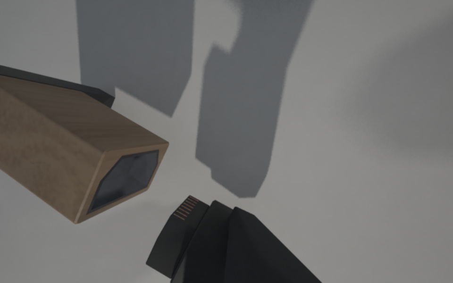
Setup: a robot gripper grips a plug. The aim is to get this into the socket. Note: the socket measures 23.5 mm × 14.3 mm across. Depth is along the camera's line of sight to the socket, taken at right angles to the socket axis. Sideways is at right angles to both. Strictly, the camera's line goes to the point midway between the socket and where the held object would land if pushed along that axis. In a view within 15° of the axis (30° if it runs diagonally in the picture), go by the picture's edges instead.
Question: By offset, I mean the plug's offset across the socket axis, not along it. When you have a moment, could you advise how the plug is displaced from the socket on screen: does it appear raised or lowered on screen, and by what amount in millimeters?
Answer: Lowered, 4.9 mm
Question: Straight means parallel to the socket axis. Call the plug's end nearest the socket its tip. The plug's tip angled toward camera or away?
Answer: toward
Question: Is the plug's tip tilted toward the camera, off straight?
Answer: Yes.
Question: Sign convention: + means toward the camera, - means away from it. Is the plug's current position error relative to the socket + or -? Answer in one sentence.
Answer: The error is -.
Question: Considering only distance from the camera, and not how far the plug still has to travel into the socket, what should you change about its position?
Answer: Move it closer to the camera
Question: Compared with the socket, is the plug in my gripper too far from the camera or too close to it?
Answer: It's too far from the camera.
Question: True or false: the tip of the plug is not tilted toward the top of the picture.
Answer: True
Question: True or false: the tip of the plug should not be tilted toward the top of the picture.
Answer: False
